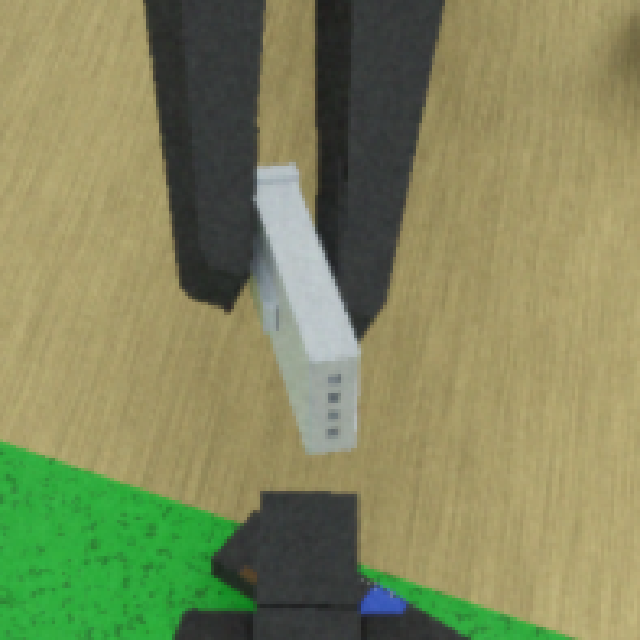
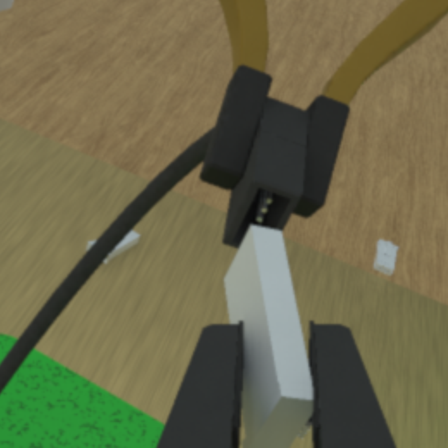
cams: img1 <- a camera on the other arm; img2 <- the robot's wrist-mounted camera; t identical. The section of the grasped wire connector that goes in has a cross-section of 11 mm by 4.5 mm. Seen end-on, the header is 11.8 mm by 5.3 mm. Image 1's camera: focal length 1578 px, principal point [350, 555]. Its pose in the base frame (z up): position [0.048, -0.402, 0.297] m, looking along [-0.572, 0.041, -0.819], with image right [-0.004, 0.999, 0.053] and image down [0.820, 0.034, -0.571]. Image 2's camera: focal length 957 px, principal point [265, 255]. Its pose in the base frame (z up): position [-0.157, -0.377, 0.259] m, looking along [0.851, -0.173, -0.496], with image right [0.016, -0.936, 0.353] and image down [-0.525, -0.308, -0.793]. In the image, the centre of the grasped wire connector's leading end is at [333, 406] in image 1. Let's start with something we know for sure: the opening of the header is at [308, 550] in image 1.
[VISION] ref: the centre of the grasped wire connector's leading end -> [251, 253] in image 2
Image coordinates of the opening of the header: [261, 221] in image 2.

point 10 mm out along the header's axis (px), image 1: [310, 469]
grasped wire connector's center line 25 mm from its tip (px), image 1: [278, 246]
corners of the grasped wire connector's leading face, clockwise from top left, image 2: [250, 223], [281, 229], [252, 282], [223, 277]
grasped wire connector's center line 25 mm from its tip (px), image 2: [276, 398]
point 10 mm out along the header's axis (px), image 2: [255, 263]
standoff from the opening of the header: 13.5 mm
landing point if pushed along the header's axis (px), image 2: [259, 196]
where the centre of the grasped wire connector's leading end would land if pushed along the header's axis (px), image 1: [333, 513]
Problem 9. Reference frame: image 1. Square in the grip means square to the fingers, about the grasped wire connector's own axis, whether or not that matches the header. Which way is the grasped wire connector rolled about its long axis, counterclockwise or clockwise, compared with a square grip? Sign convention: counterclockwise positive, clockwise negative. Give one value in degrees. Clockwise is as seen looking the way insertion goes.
-21.8
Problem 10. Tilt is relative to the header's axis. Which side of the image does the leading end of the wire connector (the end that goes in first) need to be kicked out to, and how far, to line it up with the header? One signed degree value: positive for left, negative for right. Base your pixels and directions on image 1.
12.7°
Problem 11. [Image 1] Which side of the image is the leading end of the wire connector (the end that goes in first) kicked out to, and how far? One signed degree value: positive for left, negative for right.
-12.7°
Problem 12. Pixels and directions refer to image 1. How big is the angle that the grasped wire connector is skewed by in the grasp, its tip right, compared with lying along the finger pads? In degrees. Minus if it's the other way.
7.9
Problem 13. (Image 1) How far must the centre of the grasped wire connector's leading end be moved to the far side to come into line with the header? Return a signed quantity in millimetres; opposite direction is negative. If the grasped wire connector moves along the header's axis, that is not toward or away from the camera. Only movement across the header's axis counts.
4.4
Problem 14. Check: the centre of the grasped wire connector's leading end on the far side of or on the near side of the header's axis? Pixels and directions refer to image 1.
near side
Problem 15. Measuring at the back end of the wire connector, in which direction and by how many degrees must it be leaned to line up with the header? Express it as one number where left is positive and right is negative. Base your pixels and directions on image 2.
+12.1°
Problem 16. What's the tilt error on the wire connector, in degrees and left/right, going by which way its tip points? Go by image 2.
12.1° left
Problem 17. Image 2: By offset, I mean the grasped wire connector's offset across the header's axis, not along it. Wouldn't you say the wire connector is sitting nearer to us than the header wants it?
Yes
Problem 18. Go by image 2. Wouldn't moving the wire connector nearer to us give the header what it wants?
No
